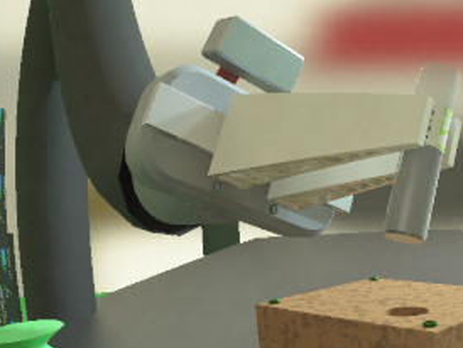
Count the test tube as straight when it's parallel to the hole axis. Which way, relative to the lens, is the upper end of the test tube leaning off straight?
Away from the lens

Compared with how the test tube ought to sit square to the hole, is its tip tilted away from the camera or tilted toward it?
Toward it

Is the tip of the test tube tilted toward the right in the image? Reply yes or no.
no

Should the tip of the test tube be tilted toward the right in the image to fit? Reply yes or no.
yes
